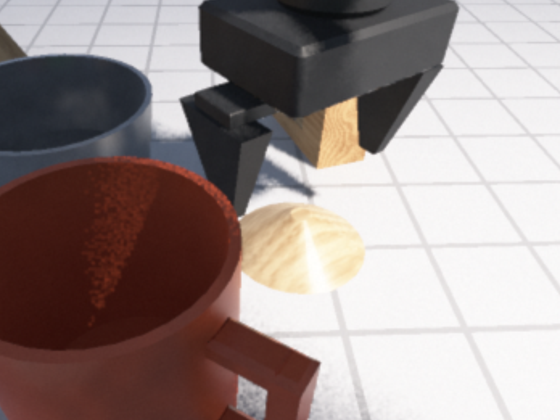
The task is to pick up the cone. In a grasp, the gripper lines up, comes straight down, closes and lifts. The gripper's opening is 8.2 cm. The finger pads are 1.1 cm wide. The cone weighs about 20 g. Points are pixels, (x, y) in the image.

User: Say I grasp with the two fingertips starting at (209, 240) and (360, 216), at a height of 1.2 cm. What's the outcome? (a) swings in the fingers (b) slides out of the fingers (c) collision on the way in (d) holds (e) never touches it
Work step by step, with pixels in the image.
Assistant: Way in: clear.
The fingers overlap it by 0.8 cm from their tips.
They meet a corner or a slope.
That's too steep for friction to hold.
Answer: b
